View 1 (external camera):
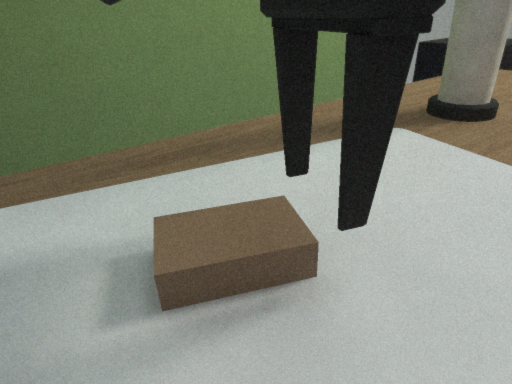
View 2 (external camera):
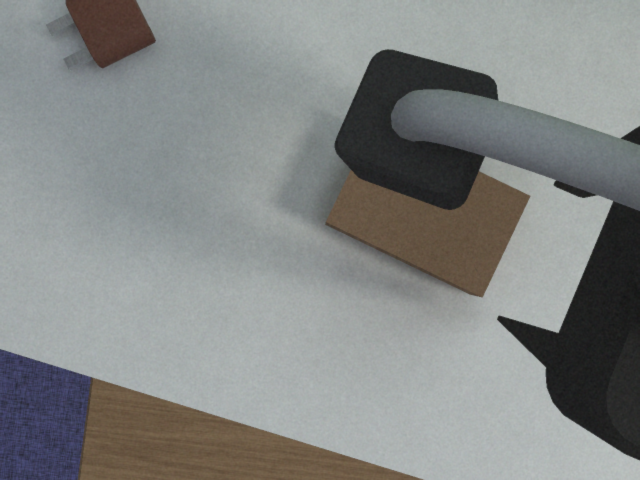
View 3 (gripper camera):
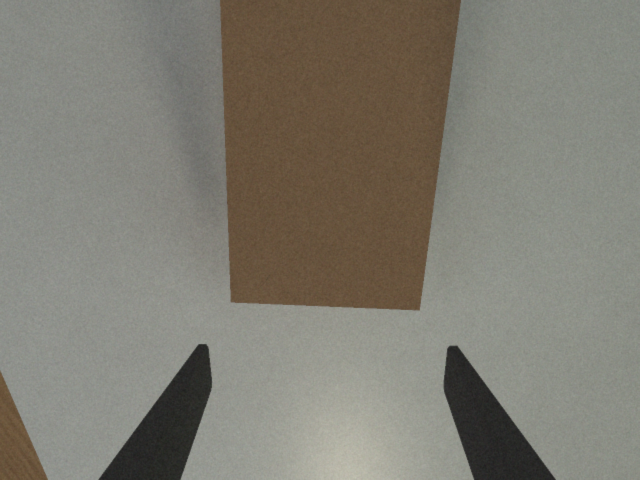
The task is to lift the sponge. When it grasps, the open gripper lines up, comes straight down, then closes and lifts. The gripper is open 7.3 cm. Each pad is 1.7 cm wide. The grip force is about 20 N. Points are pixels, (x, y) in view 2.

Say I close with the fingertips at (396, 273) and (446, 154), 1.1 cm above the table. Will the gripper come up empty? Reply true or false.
false
